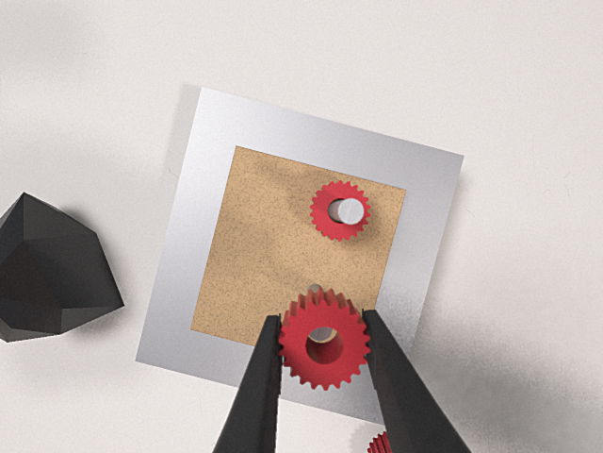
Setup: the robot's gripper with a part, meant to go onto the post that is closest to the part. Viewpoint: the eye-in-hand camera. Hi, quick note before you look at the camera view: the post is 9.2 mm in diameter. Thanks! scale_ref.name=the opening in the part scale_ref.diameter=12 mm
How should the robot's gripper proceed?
It's lined up and straight, so slide it straight on.
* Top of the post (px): (319, 328)
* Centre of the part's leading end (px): (321, 326)
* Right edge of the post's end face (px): (332, 327)
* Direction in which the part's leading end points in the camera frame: [0.01, -0.05, 1.00]
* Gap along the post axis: 0.1 mm
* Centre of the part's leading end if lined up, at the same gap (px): (319, 328)
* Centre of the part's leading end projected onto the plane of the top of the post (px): (321, 326)
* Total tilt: 0°
